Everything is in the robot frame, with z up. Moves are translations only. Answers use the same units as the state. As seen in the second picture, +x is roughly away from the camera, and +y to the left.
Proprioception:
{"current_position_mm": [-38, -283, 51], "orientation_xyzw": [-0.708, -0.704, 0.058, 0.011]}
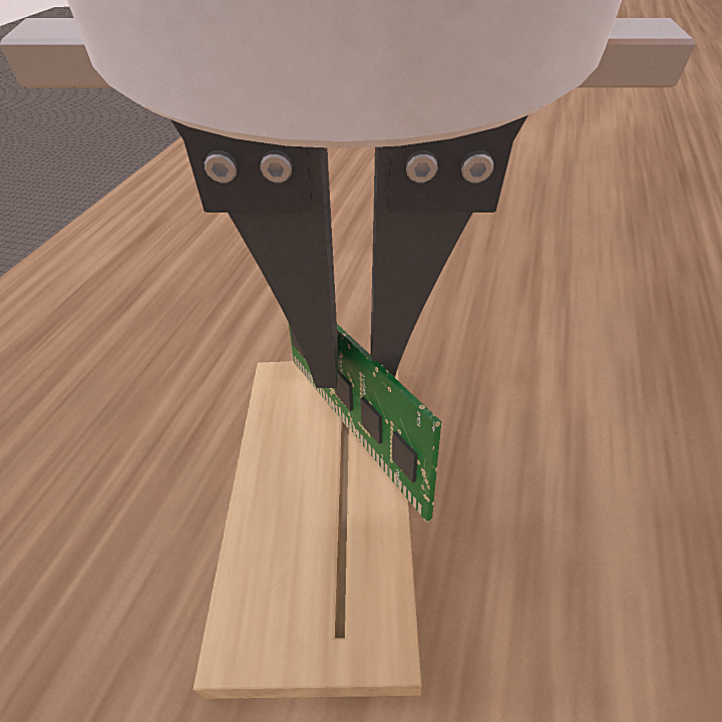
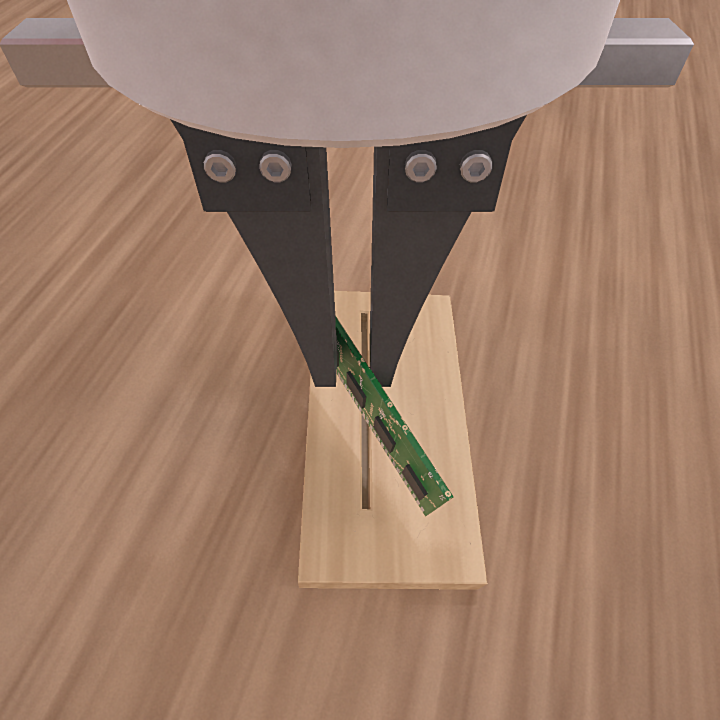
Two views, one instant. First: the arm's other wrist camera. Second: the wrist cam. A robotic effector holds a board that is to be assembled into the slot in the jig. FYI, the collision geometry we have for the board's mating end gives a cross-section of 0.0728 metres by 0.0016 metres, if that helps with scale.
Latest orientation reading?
[-0.708, -0.704, 0.058, 0.011]

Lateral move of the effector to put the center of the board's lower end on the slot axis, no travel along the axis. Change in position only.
[12, -4, 0]
